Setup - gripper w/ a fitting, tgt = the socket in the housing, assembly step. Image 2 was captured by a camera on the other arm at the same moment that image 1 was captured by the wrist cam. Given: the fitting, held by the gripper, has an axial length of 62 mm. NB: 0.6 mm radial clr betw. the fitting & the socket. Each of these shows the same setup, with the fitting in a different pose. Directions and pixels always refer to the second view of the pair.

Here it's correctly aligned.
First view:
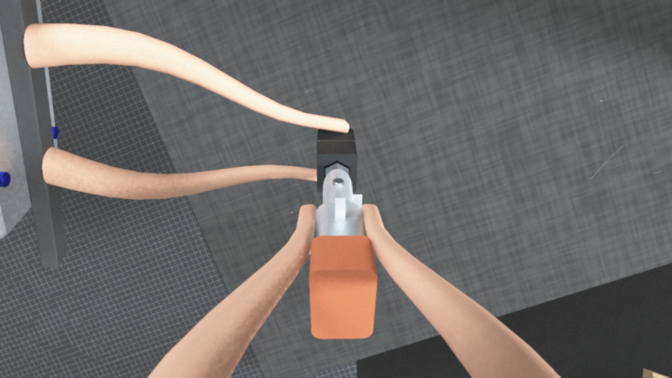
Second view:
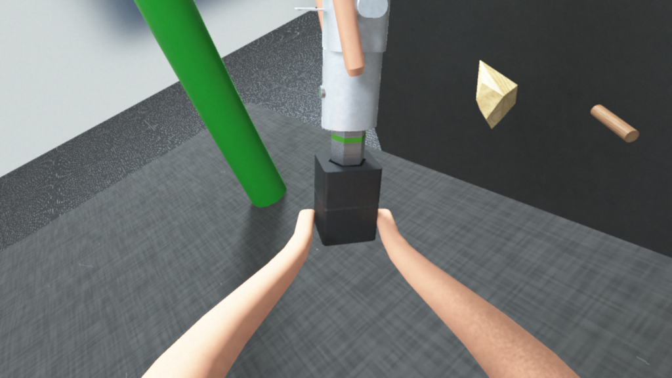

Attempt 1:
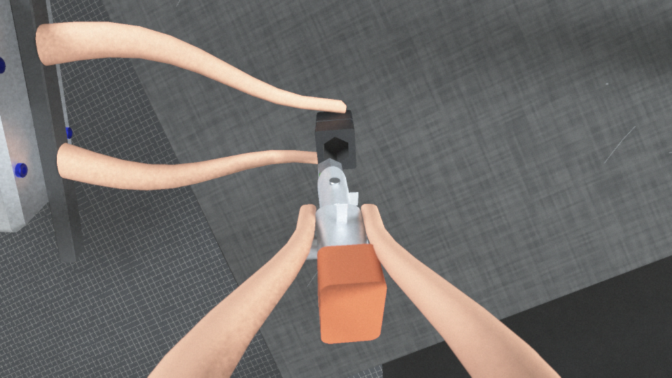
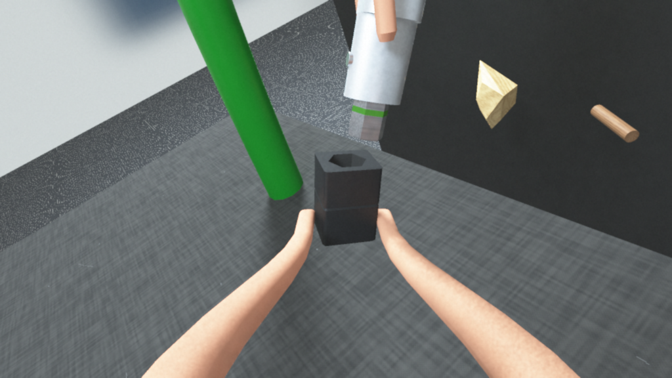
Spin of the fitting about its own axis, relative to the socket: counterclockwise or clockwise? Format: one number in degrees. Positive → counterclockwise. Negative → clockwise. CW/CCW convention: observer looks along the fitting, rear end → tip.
-4
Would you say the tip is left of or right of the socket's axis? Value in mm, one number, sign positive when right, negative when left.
4.4
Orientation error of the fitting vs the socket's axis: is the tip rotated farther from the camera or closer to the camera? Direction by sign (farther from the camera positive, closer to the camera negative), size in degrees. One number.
-7
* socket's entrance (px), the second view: (347, 160)
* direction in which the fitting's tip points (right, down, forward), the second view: [-0.16, 0.92, 0.35]

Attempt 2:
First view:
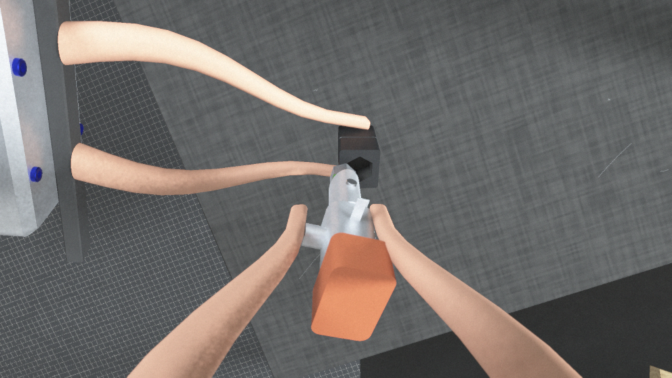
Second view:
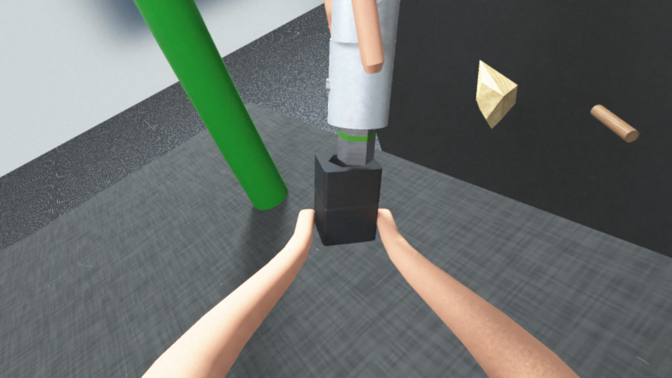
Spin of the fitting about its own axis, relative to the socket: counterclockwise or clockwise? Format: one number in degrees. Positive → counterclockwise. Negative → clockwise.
-15
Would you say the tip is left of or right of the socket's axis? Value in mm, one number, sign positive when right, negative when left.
2.2
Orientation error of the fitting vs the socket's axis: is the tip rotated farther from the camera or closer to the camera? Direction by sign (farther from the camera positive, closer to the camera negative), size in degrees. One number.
0
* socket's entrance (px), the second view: (347, 160)
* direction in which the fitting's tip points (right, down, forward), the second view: [-0.03, 0.89, 0.45]

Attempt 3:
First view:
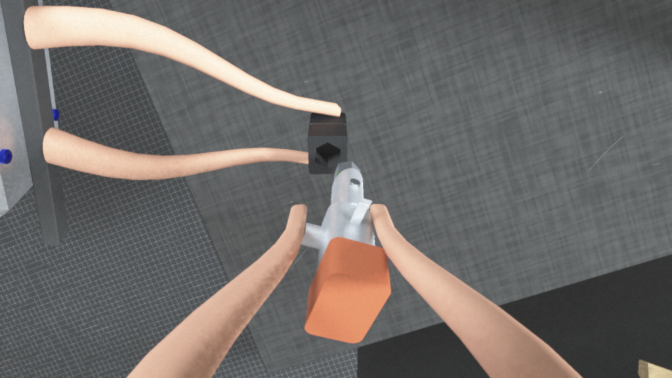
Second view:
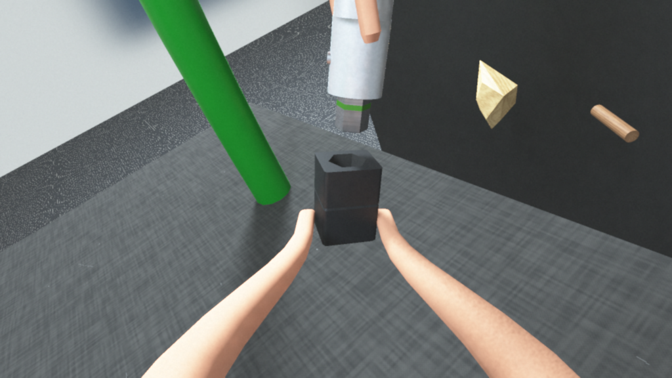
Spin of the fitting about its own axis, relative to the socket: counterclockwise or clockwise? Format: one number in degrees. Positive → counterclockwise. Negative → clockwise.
-18
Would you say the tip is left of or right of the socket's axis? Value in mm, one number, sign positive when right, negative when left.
0.6
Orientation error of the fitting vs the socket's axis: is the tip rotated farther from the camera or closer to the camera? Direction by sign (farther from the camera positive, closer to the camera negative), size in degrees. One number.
1
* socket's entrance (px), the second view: (347, 160)
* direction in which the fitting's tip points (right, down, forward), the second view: [-0.07, 0.88, 0.47]

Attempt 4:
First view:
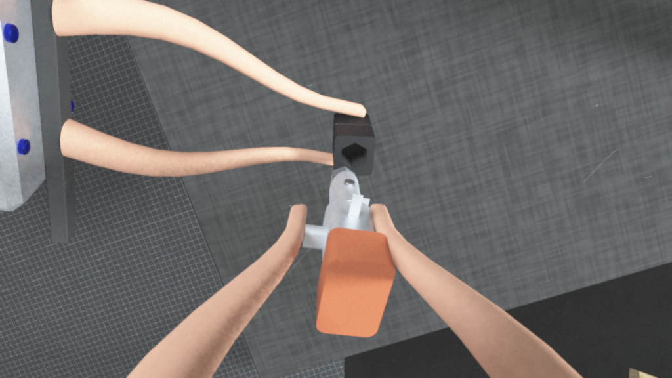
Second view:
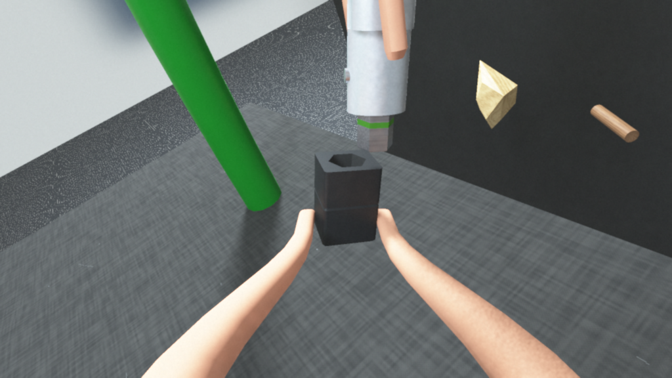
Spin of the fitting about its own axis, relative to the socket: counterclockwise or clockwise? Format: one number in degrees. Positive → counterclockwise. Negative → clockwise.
-7
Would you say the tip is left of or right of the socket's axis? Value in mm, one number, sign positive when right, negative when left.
7.3
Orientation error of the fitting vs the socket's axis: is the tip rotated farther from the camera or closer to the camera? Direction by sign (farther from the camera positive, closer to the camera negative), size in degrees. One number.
1
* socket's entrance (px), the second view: (347, 160)
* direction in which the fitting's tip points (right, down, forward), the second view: [0.01, 0.89, 0.46]

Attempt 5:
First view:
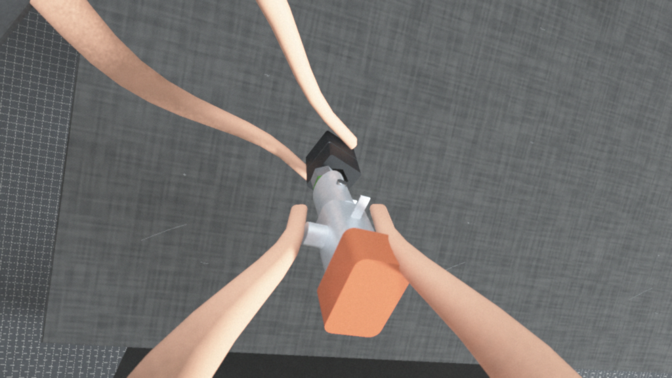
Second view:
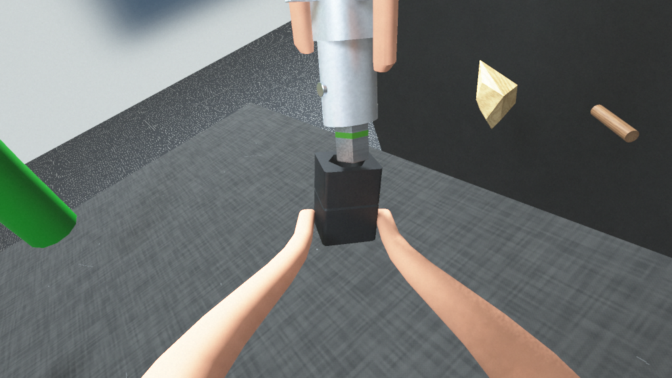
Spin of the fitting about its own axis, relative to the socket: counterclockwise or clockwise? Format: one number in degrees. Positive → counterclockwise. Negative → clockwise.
16
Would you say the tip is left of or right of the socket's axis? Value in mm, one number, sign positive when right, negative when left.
1.4
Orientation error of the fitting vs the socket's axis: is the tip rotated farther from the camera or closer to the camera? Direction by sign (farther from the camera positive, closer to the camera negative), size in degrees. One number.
-3
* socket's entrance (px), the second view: (347, 160)
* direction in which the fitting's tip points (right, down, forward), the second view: [0.06, 0.91, 0.40]
